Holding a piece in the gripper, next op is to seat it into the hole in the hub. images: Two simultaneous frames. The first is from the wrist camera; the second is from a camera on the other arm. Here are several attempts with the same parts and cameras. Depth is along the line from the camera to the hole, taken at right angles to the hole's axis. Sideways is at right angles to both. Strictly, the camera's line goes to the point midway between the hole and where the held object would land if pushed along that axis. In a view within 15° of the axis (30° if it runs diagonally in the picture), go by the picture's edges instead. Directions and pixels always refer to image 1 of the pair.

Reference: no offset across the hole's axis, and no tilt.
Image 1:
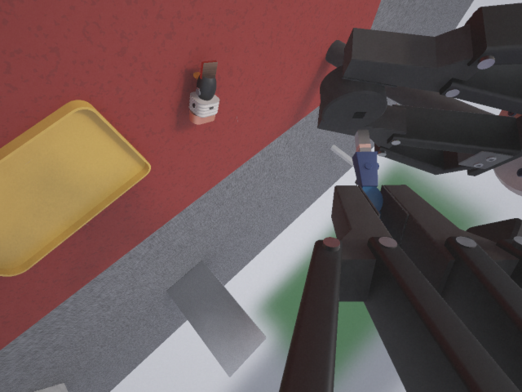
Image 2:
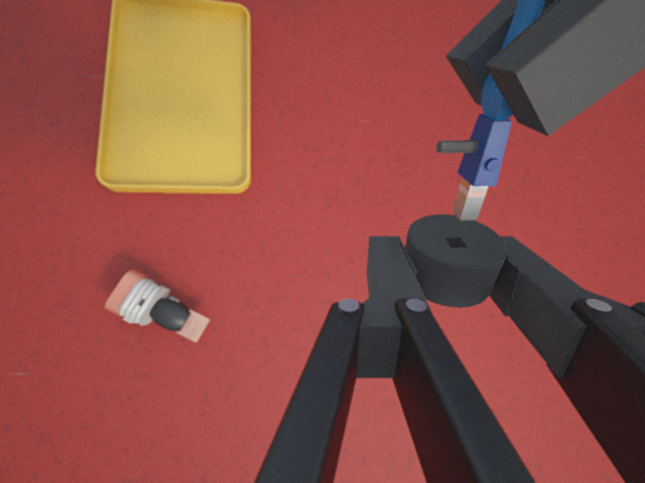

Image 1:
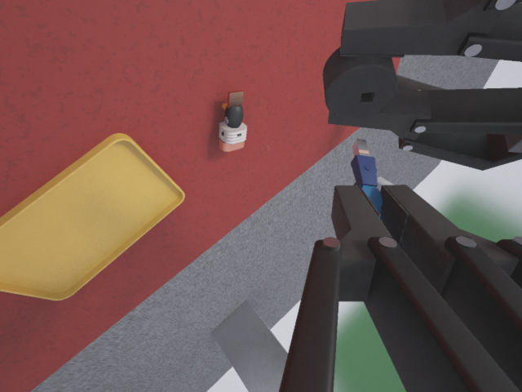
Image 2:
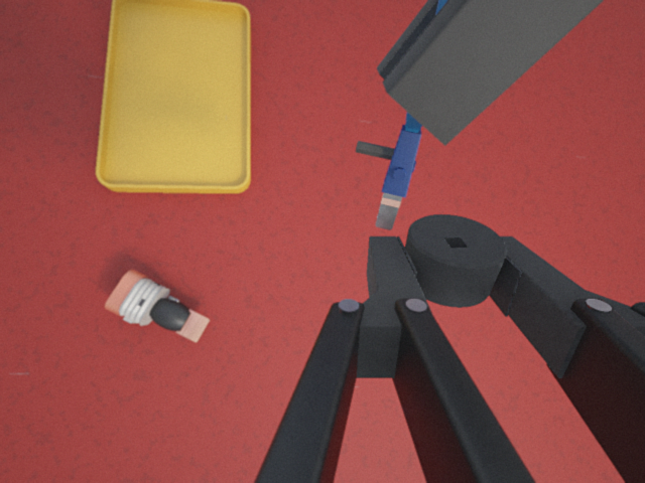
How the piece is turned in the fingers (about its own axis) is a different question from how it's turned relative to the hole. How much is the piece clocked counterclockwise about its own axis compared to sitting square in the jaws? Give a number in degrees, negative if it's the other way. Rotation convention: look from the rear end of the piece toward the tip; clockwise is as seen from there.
-11

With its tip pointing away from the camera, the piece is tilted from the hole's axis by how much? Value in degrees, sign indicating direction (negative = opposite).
7

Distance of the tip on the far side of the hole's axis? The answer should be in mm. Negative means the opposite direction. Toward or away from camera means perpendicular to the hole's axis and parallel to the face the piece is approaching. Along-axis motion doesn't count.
21.6

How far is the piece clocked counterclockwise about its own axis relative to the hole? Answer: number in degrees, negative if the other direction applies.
-20

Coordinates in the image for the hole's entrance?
x=367, y=97
